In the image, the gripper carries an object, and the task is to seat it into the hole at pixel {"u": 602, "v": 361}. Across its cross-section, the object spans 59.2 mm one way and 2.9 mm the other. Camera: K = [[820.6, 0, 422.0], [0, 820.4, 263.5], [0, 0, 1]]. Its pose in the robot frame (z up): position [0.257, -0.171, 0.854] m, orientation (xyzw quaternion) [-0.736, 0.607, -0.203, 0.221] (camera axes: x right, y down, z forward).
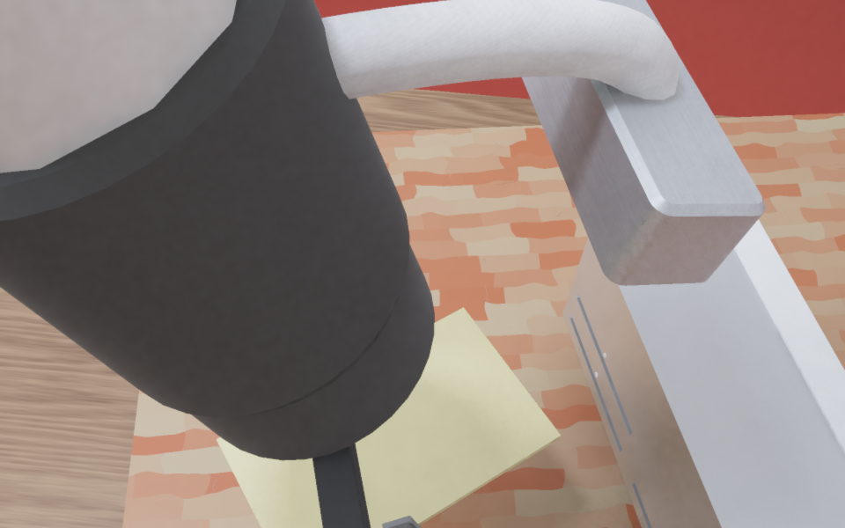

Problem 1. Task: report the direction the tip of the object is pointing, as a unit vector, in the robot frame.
[0.68, -0.74, 0.01]
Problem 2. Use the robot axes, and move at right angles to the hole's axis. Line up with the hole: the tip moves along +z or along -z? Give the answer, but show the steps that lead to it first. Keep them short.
Move toward the bottom of the picture ≈ 3.1 mm, along [-0.83, -0.35, -0.43]
Move to the far side ≈ 11.0 mm, along [0.39, 0.17, -0.90]
z: 3.1 × -0.43 + 11.0 × -0.9 = -11.2 mm
Final answer: -z
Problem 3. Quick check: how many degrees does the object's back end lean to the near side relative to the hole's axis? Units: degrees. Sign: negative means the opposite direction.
8
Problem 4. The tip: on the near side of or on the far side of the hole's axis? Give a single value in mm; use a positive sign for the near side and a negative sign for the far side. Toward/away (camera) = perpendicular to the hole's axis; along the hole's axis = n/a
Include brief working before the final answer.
Tip at (509, 369), hole at (602, 361)
Gap along the axis ≈ 38.4 mm
Pushed straight in, it lands at (611, 351)
Its miss has a component of 10.3 px to the near side
Scale that way ≈ 0.94 px/mm
Offset = 10.3 / 0.94 = 11.0 mm
Final answer: 11.0
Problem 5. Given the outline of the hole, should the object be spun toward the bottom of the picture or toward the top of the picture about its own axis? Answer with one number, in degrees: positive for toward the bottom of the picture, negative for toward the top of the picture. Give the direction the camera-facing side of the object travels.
0
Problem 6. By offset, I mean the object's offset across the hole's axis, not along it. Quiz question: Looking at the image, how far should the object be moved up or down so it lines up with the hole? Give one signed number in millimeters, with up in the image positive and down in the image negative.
-3.1 mm
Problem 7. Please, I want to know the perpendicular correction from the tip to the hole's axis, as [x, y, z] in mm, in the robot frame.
[1.7, 0.7, -11.2]
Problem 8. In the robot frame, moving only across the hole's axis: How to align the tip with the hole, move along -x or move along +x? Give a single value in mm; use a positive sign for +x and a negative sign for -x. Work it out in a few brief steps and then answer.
Move toward the bottom of the picture ≈ 3.1 mm, along [-0.83, -0.35, -0.43]
Move to the far side ≈ 11.0 mm, along [0.39, 0.17, -0.90]
x: 3.1 × -0.83 + 11.0 × 0.39 = 1.7 mm
Final answer: 1.7
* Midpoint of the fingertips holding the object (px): (394, 442)
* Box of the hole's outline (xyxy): [576, 293, 632, 435]
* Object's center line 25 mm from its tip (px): (450, 403)
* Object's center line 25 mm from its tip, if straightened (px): (441, 382)
